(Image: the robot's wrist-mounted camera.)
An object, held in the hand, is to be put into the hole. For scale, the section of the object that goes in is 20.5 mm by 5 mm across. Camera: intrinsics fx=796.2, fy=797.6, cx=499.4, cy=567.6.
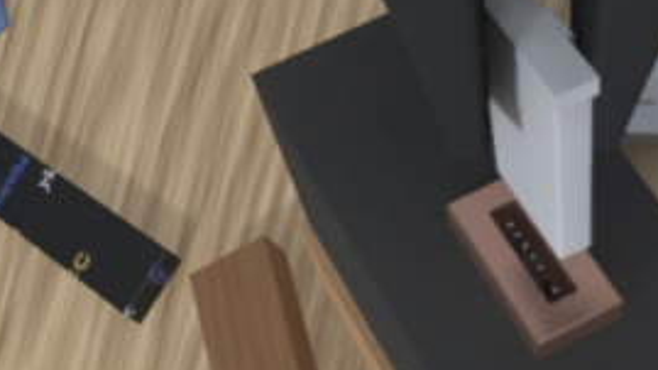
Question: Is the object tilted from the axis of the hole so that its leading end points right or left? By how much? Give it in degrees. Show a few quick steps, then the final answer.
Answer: Leading end at (542, 207)
20 mm back along its center line: (535, 80)
If it were straight, that would be at (542, 89)
The difference has a component of 7.3 px left
At about 8.12 px/mm, that's 7.3 / 8.12 = 0.9 mm
Its tail end leans asin(0.9 / 20) = 3° that way, so its leading end points right
Final answer: Right, 3°
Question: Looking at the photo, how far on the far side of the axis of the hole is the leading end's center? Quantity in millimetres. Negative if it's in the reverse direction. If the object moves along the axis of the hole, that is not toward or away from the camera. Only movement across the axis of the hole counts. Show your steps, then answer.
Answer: Leading end at (542, 207), hole at (532, 250)
Gap along the axis ≈ 12.6 mm
Pushed straight in, it lands at (542, 263)
Its miss has a component of 13.4 px toward the camera
Scale that way ≈ 5.18 px/mm
Offset = 13.4 / 5.18 = 2.6 mm
Final answer: -2.6
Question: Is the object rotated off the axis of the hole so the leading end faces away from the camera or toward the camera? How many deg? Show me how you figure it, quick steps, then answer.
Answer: If it were straight, the object would be seen about 41° from end-on
It's seen about 46° from end-on
Its tail end leans 46 - 41 = 5° away from the camera, so its leading end points toward the camera
Final answer: Toward, 5°
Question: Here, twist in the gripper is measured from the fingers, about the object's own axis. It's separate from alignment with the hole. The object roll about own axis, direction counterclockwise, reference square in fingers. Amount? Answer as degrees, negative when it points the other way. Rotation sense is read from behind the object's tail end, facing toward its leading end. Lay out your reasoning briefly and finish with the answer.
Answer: Across its leading end, its midline runs from (527, 214) to (557, 200)
Square in the fingers, that would run from (525, 209) to (559, 205)
So it's rolled about 23° counterclockwise
Final answer: 23
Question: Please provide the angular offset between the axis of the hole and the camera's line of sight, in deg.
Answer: 39°
